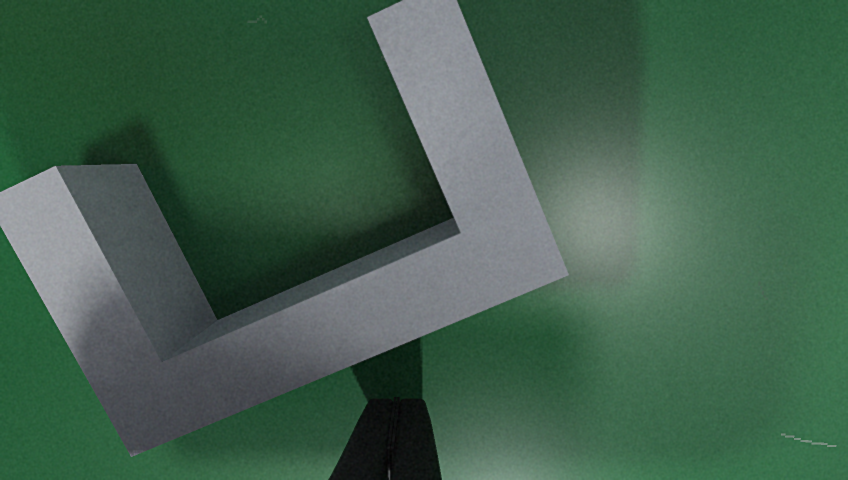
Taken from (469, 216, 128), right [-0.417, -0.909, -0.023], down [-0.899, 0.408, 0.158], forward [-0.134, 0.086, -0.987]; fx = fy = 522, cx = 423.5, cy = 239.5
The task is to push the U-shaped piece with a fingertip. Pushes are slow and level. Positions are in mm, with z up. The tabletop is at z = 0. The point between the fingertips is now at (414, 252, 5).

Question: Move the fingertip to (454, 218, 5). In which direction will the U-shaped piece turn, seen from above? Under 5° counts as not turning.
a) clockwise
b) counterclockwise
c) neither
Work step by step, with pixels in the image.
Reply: The push goes from (397, 414) to (456, 214).
In the image, it goes mostly up.
The center of mass is at (310, 259). Projected to the push's height, it's at (319, 251).
The push's line passes right of the center of mass.
Pushing up, right of the center of mass, turns it counterclockwise.
Answer: b
